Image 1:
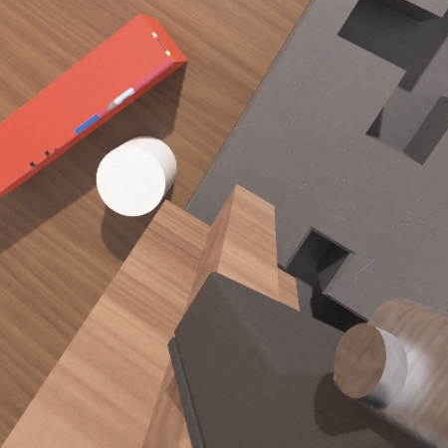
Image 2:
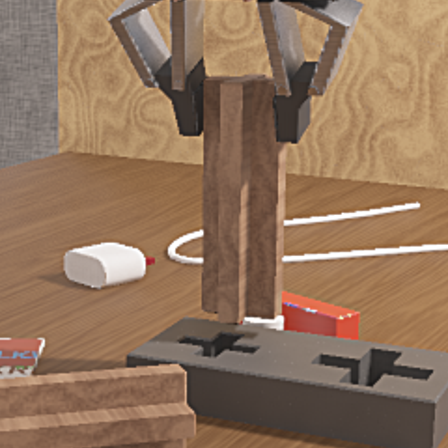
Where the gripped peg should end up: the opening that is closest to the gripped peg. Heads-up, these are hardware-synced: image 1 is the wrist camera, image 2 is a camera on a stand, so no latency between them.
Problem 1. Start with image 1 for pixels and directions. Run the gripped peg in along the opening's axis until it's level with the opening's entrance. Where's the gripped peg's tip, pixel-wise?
[221, 242]
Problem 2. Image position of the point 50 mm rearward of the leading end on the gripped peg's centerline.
[200, 334]
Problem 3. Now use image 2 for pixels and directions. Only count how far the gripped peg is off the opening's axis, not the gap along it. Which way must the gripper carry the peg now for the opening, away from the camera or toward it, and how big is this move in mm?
Toward the camera, 21.9 mm.
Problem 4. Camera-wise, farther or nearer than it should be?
Farther
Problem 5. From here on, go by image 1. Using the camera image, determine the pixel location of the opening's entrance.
[292, 299]
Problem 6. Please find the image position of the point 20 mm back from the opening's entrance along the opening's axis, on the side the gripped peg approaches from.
[296, 329]
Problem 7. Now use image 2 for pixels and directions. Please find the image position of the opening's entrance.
[218, 344]
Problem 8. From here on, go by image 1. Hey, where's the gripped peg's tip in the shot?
[219, 252]
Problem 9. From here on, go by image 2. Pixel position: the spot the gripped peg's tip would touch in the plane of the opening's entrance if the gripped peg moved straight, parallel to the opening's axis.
[240, 331]
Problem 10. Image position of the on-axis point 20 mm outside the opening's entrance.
[218, 306]
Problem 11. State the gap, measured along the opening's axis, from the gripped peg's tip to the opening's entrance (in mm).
9.8 mm
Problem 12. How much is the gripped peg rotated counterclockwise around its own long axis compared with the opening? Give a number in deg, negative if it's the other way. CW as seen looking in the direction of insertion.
+1
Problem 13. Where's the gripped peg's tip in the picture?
[241, 313]
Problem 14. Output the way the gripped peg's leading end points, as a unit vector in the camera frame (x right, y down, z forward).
[0.01, 0.96, 0.28]
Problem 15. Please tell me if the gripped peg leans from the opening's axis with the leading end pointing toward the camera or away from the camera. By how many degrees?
0 degrees
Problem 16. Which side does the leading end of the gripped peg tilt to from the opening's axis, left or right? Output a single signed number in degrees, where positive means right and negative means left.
+1
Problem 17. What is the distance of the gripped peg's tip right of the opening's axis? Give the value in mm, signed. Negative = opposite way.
+11.4
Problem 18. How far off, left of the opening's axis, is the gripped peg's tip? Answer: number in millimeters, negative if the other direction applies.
-11.4
